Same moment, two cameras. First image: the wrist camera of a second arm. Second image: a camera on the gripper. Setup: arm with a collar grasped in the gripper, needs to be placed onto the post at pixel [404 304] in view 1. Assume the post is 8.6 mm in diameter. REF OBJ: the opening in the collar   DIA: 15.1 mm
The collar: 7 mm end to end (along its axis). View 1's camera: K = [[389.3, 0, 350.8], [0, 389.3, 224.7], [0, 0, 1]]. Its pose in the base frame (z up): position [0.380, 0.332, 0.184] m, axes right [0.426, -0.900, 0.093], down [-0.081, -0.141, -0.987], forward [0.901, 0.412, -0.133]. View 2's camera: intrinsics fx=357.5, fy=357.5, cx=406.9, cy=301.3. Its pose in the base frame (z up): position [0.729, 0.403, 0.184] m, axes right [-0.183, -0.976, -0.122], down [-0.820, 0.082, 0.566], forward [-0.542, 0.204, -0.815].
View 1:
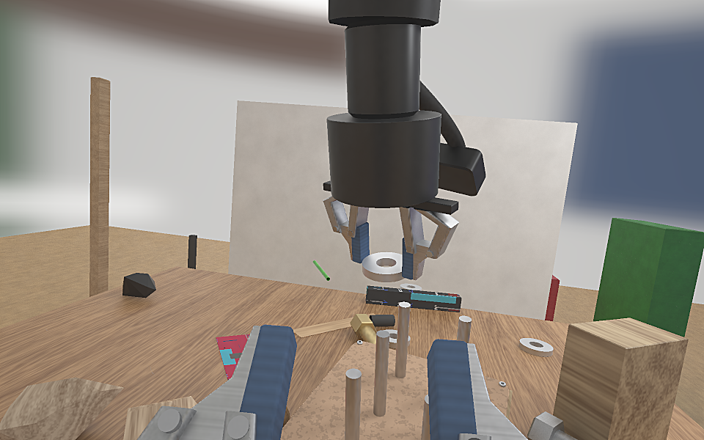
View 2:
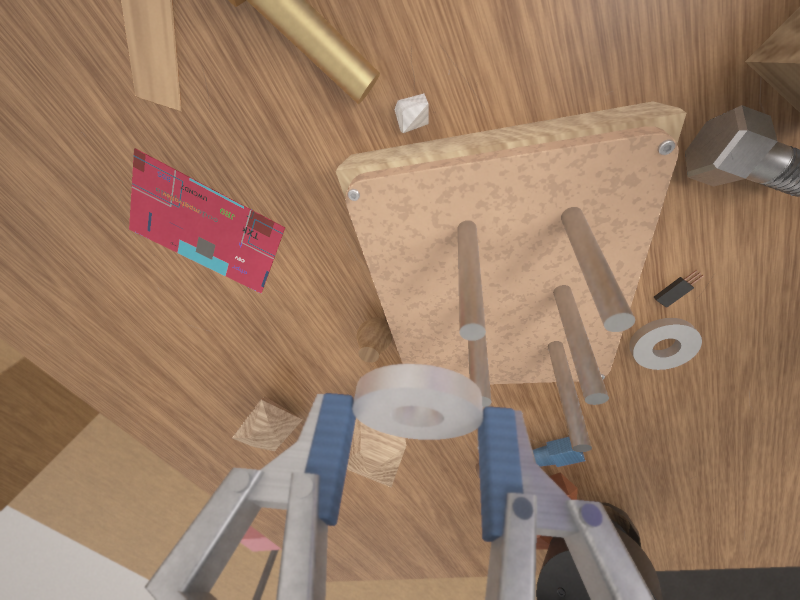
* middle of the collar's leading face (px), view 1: [386, 270]
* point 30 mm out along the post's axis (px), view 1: [407, 267]
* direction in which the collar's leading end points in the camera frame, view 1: [0.04, 0.93, 0.37]
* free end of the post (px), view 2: [472, 332]
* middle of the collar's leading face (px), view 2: [418, 394]
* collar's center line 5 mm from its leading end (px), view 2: [417, 411]
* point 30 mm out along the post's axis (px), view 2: [476, 416]
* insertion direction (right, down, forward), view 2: [0.09, -0.70, 0.71]
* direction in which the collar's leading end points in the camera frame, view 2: [0.08, -0.77, 0.63]
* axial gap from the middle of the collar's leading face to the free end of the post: 24 mm
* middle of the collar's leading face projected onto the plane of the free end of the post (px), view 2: [423, 332]
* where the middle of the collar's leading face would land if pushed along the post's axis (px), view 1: [384, 299]
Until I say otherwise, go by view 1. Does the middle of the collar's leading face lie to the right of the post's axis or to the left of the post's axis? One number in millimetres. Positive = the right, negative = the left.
-15
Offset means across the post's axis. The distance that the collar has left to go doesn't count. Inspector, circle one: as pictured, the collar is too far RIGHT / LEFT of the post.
Left
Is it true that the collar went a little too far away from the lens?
Yes
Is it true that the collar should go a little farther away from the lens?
No
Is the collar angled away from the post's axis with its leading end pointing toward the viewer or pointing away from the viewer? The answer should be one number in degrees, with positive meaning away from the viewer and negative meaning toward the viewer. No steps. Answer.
5
